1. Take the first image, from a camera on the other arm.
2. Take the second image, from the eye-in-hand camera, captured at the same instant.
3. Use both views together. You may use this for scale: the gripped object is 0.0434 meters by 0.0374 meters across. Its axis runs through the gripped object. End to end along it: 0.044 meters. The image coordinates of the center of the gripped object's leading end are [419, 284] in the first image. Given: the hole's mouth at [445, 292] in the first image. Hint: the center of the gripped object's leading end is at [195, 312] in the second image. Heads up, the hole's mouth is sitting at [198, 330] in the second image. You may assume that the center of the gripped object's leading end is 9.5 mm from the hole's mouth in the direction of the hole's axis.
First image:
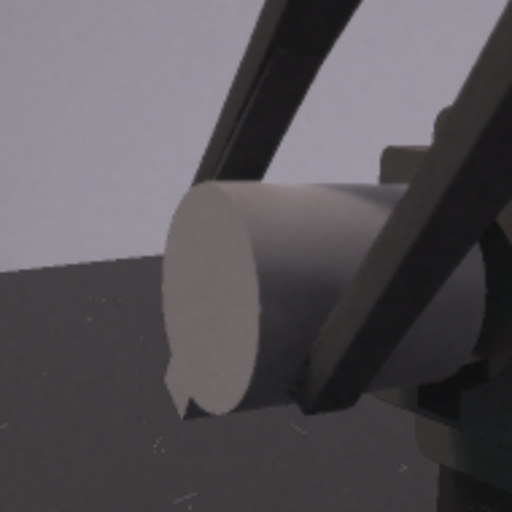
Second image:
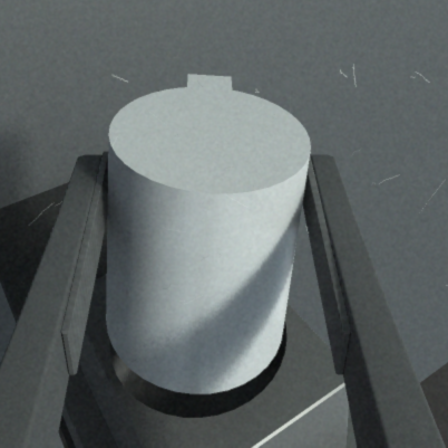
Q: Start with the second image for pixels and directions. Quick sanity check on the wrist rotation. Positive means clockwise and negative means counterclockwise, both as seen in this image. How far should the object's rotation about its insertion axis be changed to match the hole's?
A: -32°
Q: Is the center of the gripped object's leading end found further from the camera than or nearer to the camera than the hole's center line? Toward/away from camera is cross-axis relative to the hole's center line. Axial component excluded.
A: Nearer
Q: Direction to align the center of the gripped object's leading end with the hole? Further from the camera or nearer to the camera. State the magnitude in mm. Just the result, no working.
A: Further, 3.5 mm
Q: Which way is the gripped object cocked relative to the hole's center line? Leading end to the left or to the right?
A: Left
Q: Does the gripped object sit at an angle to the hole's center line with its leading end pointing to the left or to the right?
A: Left
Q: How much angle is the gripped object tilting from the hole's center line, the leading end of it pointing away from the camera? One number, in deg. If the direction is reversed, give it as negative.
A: -2
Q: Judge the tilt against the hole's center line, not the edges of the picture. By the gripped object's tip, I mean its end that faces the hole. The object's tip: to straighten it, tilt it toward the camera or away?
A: Away, by 2°.
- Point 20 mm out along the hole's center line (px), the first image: [370, 304]
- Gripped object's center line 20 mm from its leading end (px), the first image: [329, 290]
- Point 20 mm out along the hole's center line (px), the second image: [192, 262]
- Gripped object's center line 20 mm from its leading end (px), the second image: [201, 236]
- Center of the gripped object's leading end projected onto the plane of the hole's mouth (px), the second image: [197, 344]
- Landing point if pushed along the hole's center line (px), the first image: [453, 279]
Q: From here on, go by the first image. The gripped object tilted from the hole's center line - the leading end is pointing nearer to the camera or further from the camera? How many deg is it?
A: Nearer, 6 deg
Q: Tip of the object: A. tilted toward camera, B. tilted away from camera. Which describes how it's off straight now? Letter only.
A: A
